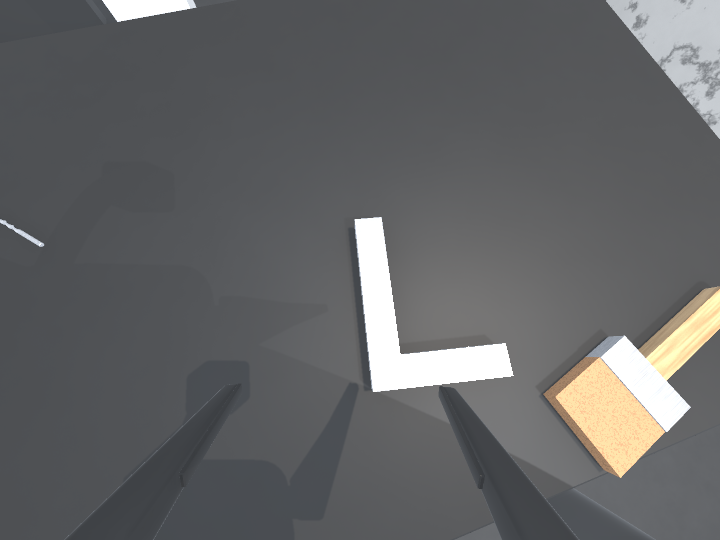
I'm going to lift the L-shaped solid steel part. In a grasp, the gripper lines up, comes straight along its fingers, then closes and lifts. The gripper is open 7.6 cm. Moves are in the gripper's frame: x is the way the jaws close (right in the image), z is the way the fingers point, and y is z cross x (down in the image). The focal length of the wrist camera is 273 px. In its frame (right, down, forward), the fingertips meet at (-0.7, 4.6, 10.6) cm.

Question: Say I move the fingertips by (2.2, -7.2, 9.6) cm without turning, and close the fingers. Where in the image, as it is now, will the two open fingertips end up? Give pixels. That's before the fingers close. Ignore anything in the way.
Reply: (325, 199) and (439, 202)

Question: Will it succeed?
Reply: No.
